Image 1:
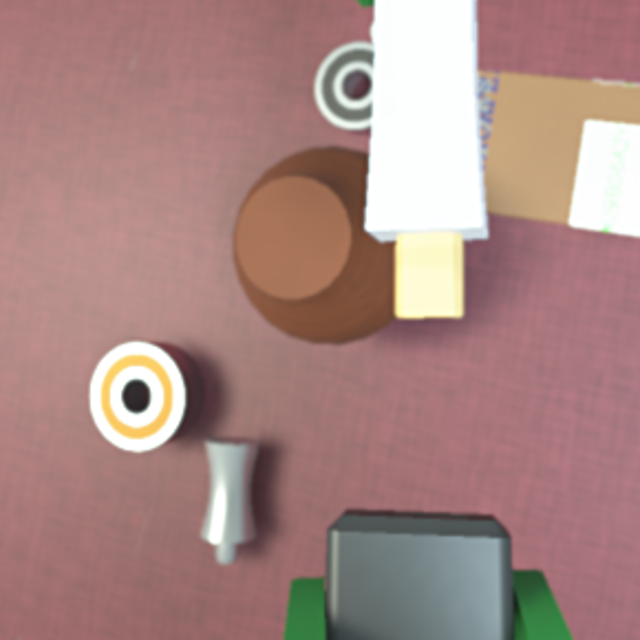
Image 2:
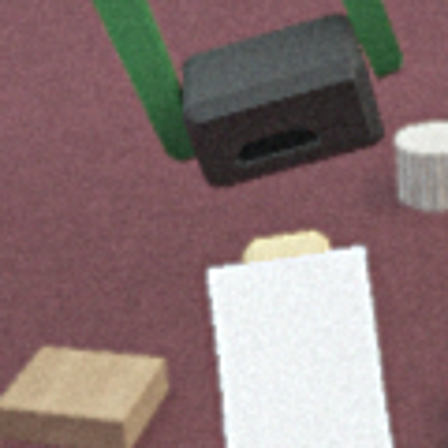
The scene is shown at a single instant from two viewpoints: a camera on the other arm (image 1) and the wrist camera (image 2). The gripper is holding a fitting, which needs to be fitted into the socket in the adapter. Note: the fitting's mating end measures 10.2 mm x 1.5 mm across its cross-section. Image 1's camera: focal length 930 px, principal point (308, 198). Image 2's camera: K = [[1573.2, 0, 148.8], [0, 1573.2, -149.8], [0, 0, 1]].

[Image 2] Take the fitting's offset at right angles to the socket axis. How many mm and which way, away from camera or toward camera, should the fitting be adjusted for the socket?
3.0 mm away from the camera.

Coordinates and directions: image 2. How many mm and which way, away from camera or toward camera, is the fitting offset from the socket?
3.0 mm toward the camera.

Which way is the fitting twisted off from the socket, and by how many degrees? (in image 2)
Clockwise, 8°
